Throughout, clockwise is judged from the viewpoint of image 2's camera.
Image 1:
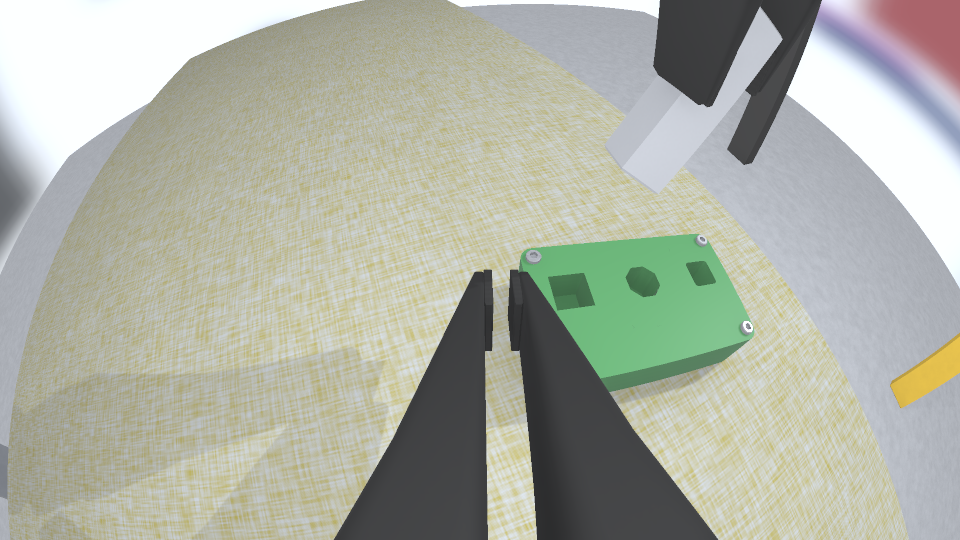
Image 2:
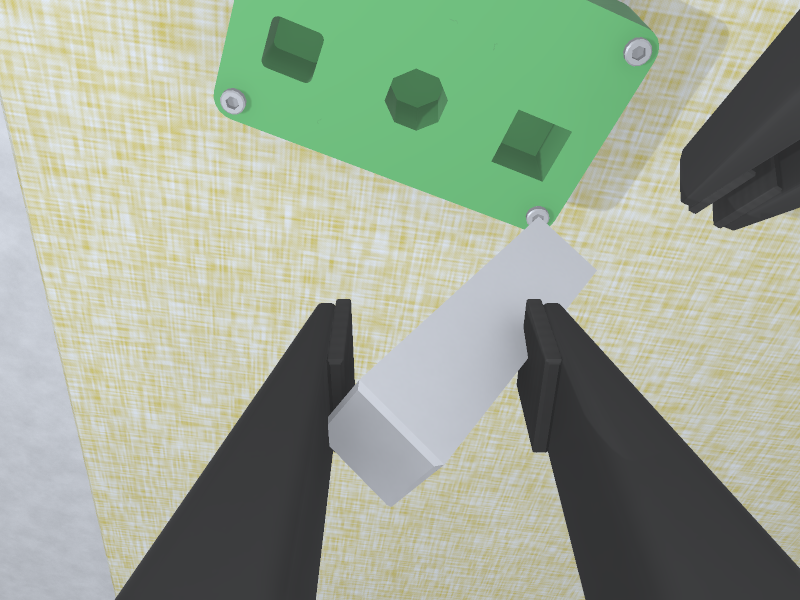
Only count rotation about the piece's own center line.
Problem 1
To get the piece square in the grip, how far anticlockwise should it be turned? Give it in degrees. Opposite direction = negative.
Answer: 32.3
